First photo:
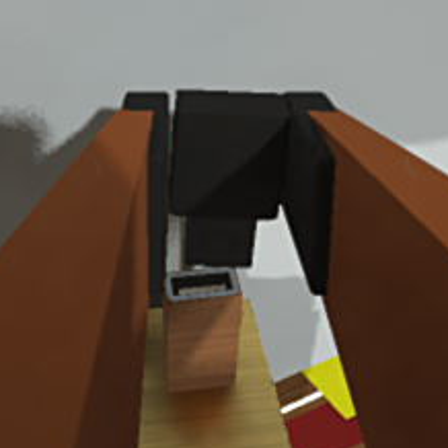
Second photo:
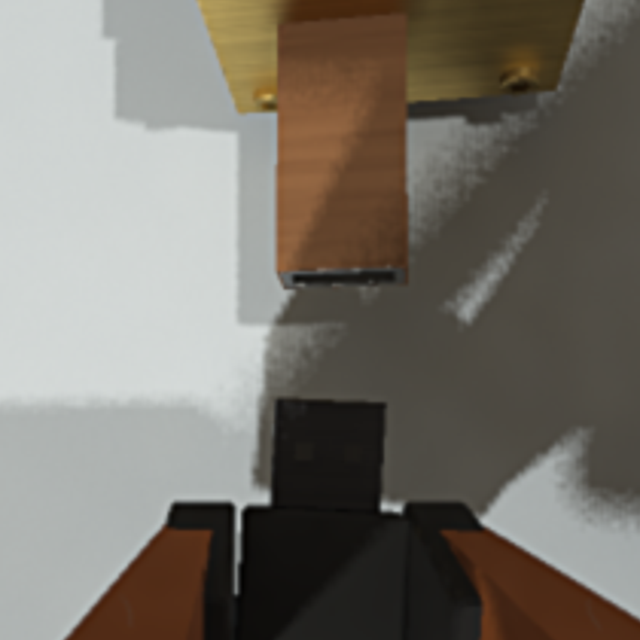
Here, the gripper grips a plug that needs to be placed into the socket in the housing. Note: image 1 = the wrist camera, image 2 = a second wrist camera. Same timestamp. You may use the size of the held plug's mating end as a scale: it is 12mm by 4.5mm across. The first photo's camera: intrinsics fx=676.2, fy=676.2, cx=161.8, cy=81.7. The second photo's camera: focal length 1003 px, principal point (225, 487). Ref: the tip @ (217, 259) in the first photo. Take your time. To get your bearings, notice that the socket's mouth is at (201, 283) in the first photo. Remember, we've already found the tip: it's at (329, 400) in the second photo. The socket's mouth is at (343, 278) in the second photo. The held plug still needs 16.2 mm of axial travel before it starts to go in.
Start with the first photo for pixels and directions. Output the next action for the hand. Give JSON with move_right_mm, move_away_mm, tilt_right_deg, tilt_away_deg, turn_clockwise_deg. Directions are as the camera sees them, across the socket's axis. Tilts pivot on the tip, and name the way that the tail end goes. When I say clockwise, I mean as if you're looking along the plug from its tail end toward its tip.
{"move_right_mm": -2.7, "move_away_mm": 8.1, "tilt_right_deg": -2, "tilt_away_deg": -7, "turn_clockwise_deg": -8}
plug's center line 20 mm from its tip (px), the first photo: (225, 165)
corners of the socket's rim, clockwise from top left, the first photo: (170, 277), (229, 271), (233, 289), (173, 296)
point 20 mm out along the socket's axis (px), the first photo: (203, 211)
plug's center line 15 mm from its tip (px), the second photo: (322, 536)
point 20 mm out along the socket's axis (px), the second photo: (343, 444)
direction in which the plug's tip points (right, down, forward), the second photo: [0.05, -1.00, -0.04]
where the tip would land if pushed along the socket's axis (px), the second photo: (329, 256)
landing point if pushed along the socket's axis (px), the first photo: (214, 318)
